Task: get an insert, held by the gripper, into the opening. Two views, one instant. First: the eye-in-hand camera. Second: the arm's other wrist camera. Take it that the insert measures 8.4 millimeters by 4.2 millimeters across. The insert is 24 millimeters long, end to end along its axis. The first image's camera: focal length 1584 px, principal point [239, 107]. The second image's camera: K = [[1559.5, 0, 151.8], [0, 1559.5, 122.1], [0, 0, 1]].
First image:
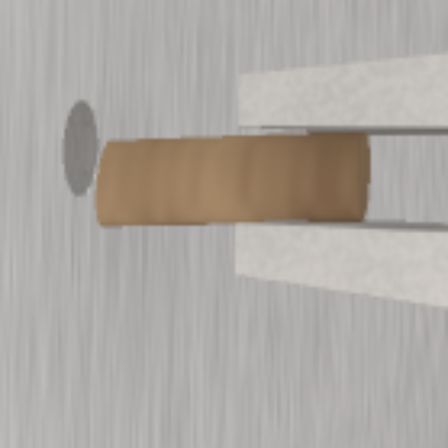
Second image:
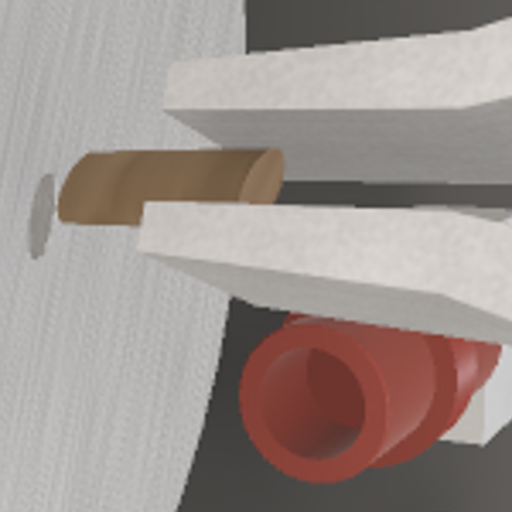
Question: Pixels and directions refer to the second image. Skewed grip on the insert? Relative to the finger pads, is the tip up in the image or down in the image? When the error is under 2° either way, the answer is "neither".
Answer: Up

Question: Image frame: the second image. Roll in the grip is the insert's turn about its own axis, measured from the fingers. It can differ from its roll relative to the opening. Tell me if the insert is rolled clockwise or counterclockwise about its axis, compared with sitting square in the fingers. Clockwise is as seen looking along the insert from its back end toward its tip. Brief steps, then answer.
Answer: Across its tip, its midline runs from [61, 221] to [99, 154]
Square in the fingers, that would run from [71, 227] to [89, 147]
So it's rolled about 21° clockwise
Answer: Clockwise

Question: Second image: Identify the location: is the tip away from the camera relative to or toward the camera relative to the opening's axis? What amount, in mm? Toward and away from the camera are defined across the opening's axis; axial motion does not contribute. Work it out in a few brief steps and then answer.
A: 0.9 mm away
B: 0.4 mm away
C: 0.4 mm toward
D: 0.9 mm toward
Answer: The second image: tip at [80, 187], opening at [43, 216]
The first image: tip at [106, 183], opening at [81, 148]
Let g be the gap along the axis, d the offset away from the second image's camera, and s the offset downward in the second image
s ≈ -3.1 mm
In the second image it looks 3.5 mm out along the axis: 0.86 g + 0.51 d + 0.01 s = 3.5
In the first image it looks 2.3 mm out along the axis: 0.7 g - 0.69 d - 0.15 s = 2.3
Solving: g = 3.5 mm, d = 0.9 mm
Answer: A

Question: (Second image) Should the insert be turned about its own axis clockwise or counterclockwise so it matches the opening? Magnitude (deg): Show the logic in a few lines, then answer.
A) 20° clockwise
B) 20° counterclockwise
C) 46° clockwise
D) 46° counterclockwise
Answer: Across its tip, its midline runs from [61, 221] to [99, 154]
Matched to the opening, that would run from [71, 227] to [89, 147]
So it's rolled about 20° clockwise
Answer: B

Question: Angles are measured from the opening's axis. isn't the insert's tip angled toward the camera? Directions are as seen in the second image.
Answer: no

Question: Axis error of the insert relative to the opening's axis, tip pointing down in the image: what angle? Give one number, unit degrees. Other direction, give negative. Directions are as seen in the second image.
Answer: 2

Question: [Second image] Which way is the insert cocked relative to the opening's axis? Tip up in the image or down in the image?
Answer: Down
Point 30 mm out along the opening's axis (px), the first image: [342, 151]
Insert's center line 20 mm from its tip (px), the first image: [315, 177]
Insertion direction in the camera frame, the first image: [-0.77, 0.01, 0.64]
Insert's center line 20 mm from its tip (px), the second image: [225, 188]
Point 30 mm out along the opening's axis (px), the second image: [329, 236]
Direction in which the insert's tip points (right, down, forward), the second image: [-0.68, 0.03, 0.74]
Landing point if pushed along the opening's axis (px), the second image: [50, 185]
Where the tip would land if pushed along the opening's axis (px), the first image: [79, 182]

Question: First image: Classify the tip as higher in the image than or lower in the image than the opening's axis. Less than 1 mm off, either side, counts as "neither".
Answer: Lower

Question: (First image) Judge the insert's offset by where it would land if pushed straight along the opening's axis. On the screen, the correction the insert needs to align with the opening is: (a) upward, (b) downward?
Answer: (a) upward
